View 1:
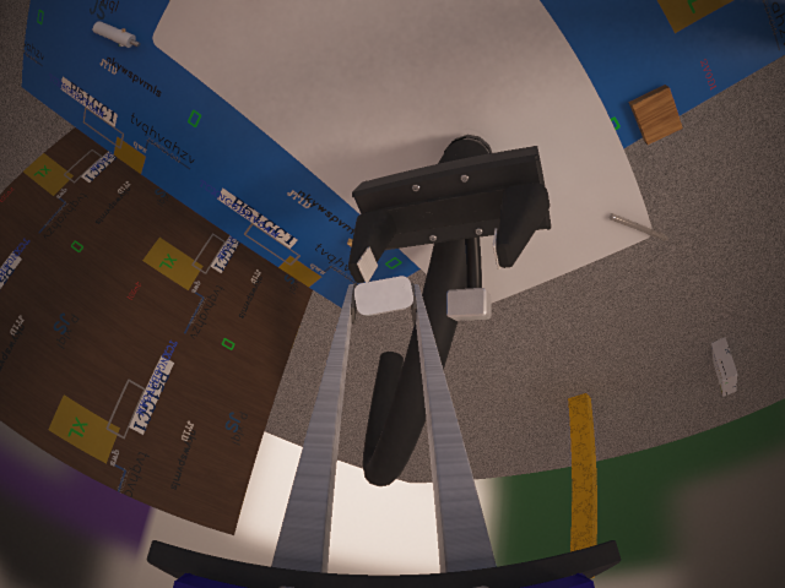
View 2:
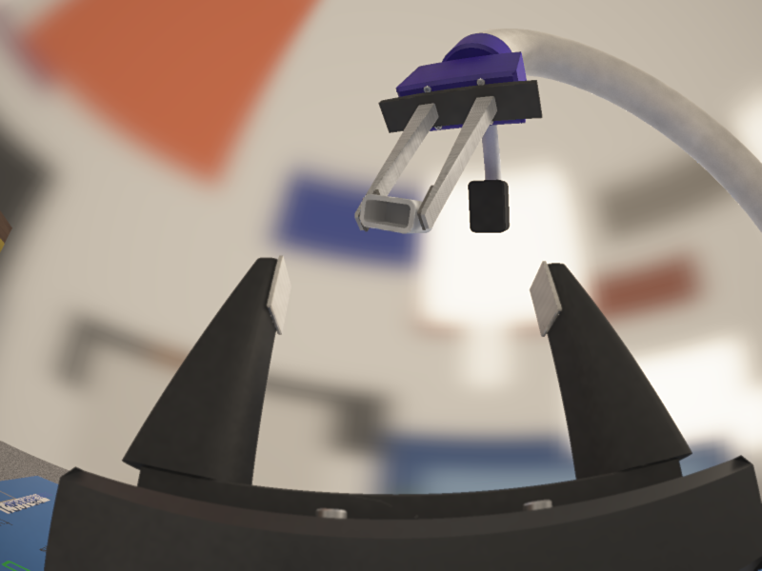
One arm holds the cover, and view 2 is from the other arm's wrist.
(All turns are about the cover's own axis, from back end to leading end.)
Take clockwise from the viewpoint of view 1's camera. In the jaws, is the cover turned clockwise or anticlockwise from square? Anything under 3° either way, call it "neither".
anticlockwise
